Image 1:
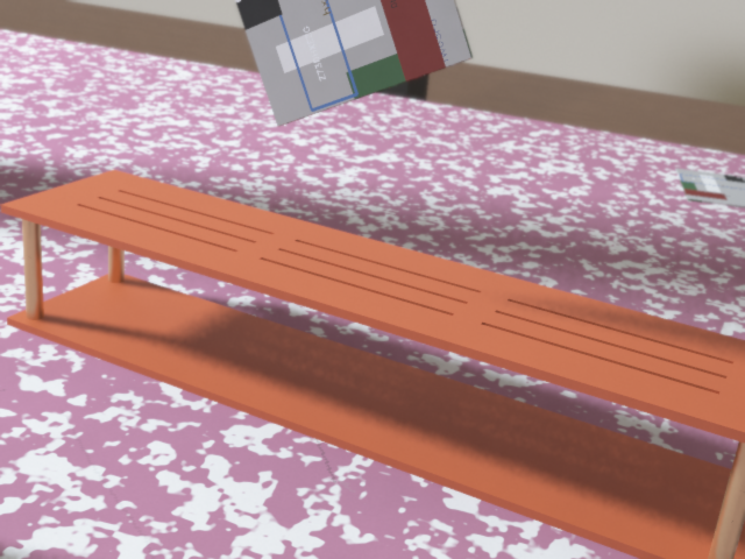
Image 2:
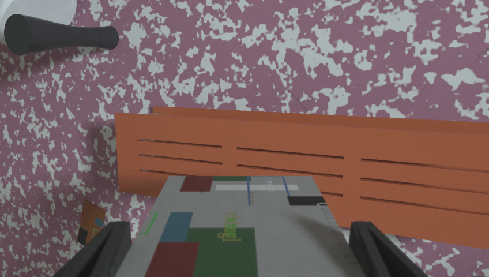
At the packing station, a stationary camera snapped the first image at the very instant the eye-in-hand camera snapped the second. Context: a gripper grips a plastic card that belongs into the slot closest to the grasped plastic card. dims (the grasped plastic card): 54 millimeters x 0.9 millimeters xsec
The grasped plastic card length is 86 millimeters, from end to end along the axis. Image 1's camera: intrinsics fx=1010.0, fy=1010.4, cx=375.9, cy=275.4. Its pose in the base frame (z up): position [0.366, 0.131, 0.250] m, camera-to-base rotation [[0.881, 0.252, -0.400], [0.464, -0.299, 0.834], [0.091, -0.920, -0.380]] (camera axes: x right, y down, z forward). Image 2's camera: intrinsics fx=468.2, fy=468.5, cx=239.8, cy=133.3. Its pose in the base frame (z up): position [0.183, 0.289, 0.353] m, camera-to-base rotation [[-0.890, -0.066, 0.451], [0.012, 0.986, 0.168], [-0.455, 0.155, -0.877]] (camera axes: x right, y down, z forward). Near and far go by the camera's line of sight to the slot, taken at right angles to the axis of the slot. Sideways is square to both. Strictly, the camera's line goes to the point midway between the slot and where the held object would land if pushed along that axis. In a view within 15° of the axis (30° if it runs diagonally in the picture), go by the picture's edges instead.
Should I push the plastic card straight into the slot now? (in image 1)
No. Swing the plastic card's tail end 23° right and 14° closer to the camera, pivoting on its leading end. Then slide it straight in.
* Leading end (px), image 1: [369, 94]
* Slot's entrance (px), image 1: [352, 285]
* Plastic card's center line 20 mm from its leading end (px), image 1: [341, 9]
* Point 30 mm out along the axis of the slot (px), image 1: [363, 168]
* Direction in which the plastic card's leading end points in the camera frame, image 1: [0.31, 0.94, 0.14]
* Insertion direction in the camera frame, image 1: [-0.09, 0.92, 0.38]
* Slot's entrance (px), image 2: [286, 152]
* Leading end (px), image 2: [240, 177]
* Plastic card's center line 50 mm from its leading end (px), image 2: [240, 227]
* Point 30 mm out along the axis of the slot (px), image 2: [259, 166]
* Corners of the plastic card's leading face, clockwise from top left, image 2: [172, 175], [307, 175], [307, 178], [172, 178]
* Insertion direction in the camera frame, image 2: [0.46, -0.16, 0.88]
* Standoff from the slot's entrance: 47.4 mm
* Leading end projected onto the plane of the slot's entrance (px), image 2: [286, 153]
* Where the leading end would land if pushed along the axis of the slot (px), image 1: [352, 284]
